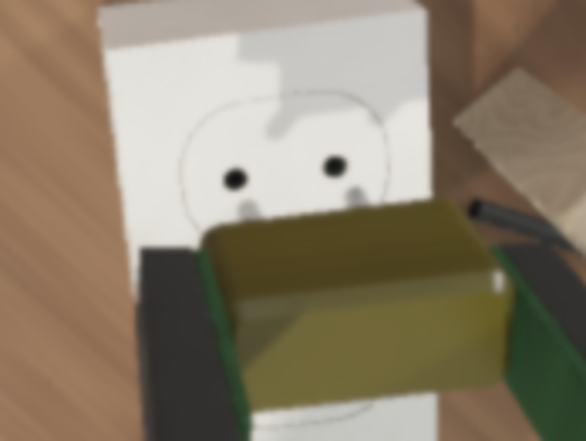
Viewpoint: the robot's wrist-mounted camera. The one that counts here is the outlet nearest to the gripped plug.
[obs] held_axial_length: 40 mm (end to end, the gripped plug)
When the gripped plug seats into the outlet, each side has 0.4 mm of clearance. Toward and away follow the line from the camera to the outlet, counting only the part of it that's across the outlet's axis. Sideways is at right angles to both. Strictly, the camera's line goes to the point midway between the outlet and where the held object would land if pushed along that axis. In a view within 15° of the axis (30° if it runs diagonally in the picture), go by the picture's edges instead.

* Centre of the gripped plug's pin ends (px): x=300, y=201
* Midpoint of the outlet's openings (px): x=285, y=173
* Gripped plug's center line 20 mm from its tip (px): x=331, y=268
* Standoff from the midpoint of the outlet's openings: 11.5 mm
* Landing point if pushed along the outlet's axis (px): x=285, y=173

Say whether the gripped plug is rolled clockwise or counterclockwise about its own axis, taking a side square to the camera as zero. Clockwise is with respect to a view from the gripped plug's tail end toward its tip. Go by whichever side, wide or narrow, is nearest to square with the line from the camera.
Clockwise

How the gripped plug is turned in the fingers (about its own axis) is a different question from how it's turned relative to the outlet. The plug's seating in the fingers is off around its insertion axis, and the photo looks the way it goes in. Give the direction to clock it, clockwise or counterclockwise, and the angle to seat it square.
clockwise, 8°

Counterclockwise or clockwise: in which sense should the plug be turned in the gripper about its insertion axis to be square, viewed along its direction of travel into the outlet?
Clockwise

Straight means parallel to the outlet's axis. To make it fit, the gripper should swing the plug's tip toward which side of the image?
Left

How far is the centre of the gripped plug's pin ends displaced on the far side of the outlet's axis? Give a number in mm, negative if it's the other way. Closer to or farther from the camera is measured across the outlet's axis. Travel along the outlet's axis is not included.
0.0

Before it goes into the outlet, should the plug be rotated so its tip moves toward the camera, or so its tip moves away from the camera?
It should be rotated so its tip moves away from the camera.

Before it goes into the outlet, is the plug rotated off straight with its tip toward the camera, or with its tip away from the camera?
It's rotated with its tip toward the camera.
